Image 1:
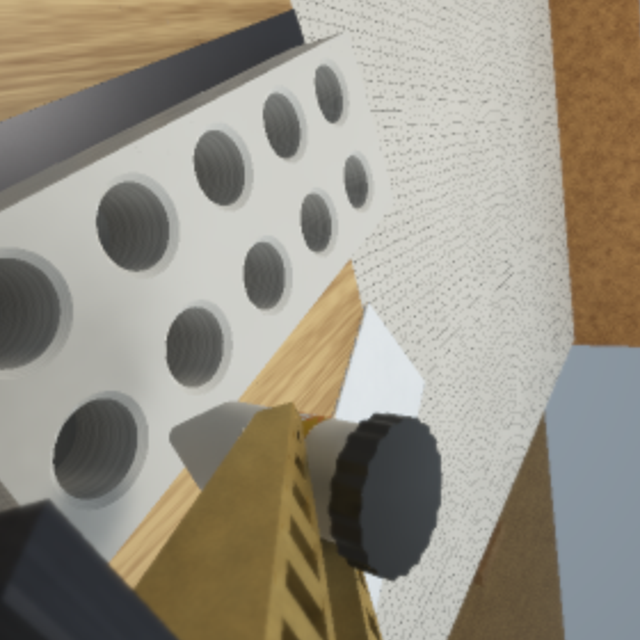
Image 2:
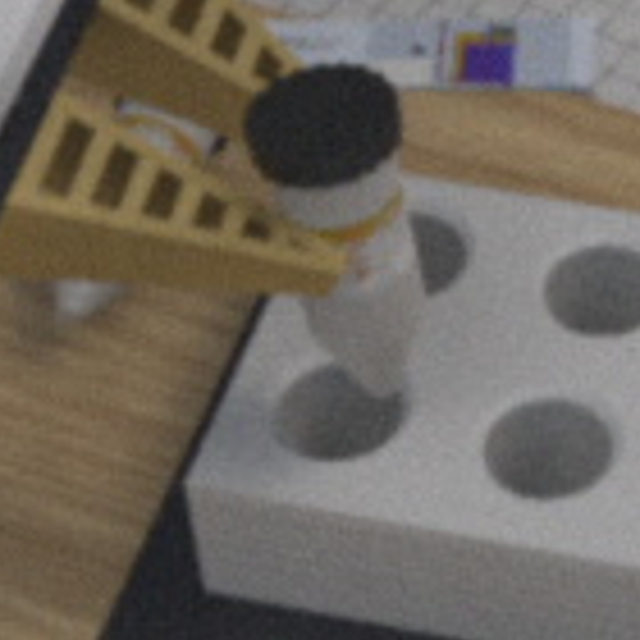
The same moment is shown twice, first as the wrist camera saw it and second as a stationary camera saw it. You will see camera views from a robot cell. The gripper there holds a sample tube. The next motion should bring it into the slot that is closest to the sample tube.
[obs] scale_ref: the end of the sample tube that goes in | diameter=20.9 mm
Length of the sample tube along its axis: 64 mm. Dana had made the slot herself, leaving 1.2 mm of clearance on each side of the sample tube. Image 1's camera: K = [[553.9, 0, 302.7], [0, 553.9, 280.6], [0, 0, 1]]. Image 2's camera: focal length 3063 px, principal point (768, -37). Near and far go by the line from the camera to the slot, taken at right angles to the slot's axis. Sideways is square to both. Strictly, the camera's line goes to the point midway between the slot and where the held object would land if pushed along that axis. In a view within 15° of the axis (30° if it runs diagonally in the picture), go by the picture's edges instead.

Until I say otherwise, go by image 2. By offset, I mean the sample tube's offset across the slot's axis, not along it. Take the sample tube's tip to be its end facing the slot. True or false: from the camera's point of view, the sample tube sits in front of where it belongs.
True
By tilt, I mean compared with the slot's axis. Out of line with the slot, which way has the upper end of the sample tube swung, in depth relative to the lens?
Away from the lens
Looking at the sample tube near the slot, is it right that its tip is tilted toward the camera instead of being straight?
Yes
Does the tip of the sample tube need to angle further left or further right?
Further left
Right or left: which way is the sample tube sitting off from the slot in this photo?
right
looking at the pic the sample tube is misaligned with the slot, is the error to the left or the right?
to the right
